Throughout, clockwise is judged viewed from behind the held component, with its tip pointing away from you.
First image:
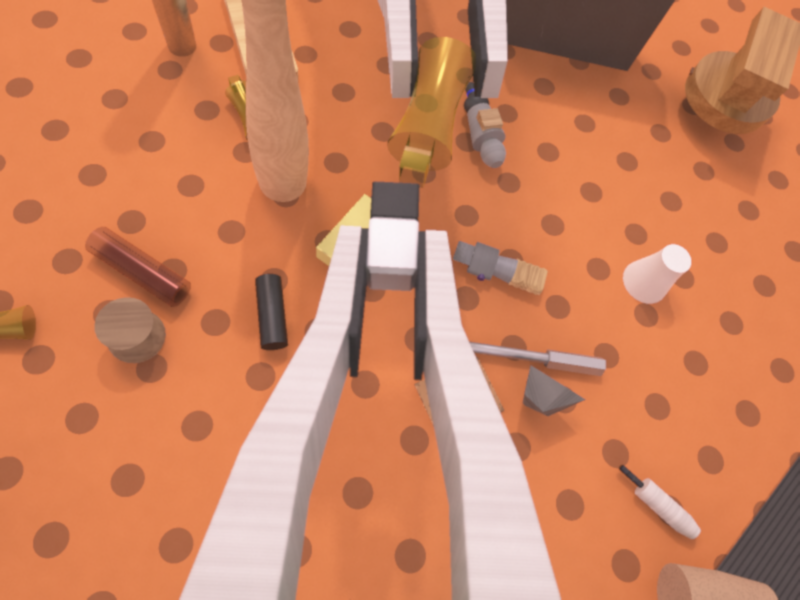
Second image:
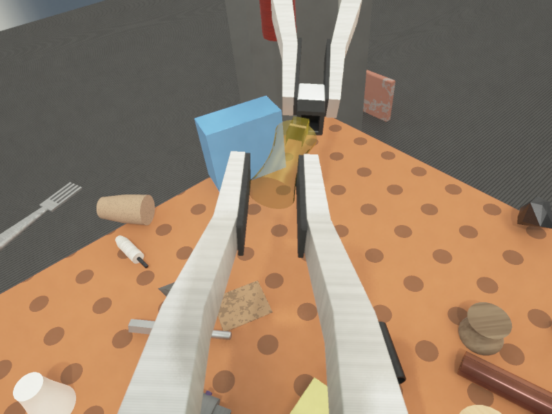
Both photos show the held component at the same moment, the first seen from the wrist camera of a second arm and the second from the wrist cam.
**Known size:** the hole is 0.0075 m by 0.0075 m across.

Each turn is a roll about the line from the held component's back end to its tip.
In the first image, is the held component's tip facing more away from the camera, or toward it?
Toward
